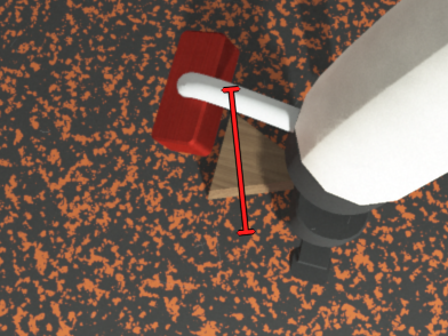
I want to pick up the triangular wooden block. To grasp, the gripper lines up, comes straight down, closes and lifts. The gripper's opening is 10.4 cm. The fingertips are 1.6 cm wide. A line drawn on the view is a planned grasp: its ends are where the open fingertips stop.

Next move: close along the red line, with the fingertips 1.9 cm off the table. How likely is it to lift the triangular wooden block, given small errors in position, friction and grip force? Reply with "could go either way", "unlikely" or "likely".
likely
